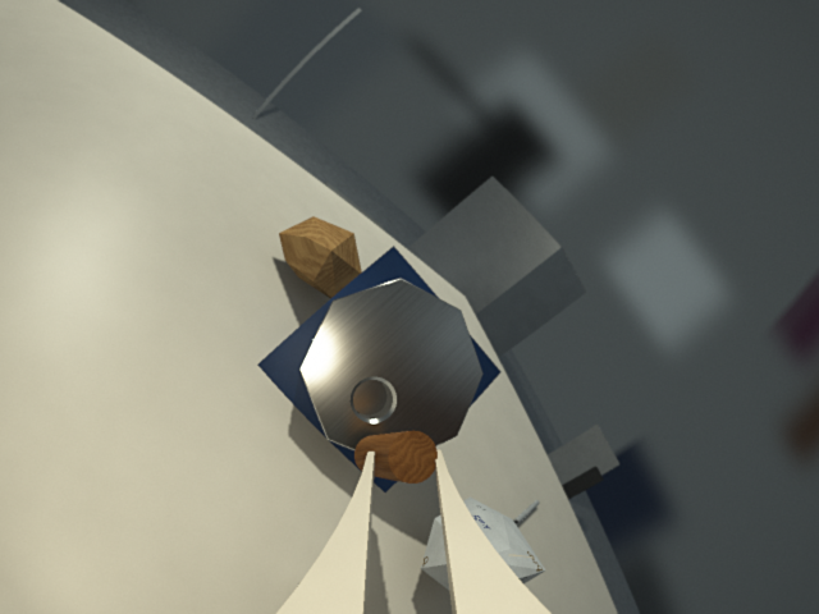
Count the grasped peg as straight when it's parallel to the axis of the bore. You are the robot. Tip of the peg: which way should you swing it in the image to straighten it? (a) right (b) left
a

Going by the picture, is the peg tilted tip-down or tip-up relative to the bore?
tip-down

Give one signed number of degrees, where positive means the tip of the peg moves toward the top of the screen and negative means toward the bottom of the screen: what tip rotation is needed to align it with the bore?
14

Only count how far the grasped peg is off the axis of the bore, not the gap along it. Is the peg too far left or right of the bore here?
left

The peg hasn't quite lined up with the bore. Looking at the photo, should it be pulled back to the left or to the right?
It should be pulled back to the right.

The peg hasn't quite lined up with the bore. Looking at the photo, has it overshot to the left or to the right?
It has overshot to the left.

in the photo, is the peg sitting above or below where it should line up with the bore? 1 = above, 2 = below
2

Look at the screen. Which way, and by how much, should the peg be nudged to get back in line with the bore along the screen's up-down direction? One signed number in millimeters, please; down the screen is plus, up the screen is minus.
-26 mm
